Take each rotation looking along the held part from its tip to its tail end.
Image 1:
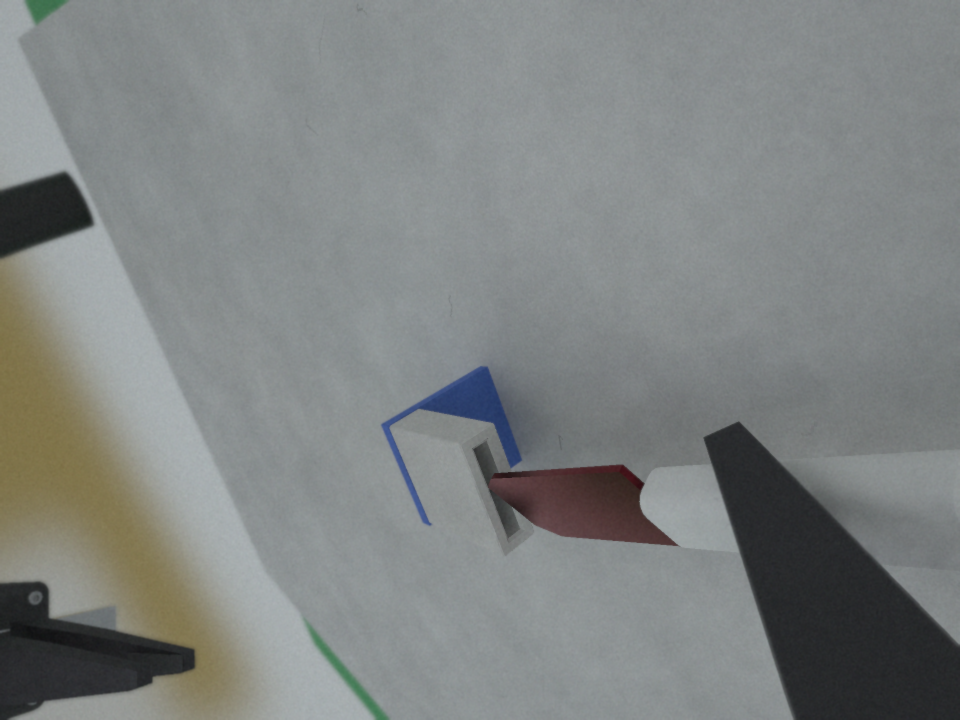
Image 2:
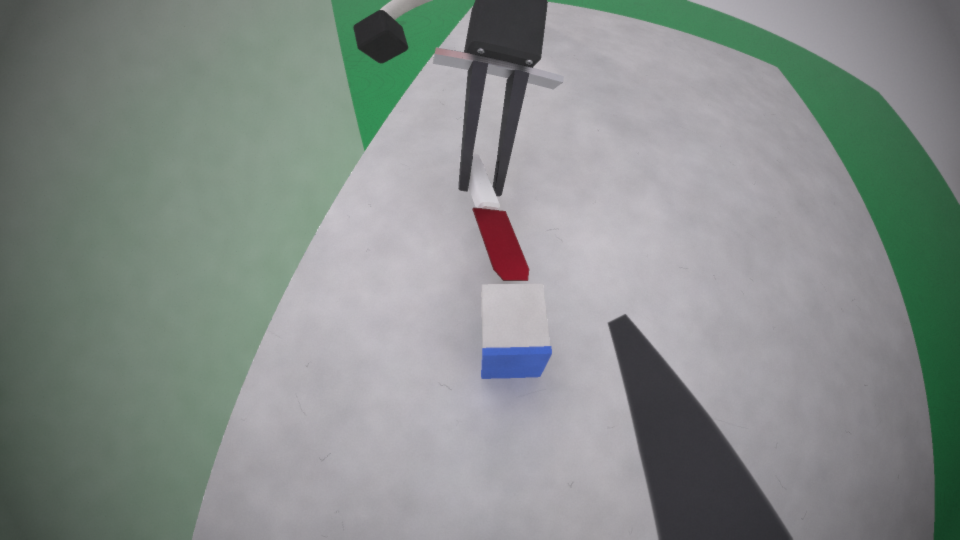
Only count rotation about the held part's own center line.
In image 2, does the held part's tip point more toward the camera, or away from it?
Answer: Toward

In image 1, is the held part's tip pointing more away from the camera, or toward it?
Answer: Away

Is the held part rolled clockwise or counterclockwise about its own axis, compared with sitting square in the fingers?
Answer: Clockwise
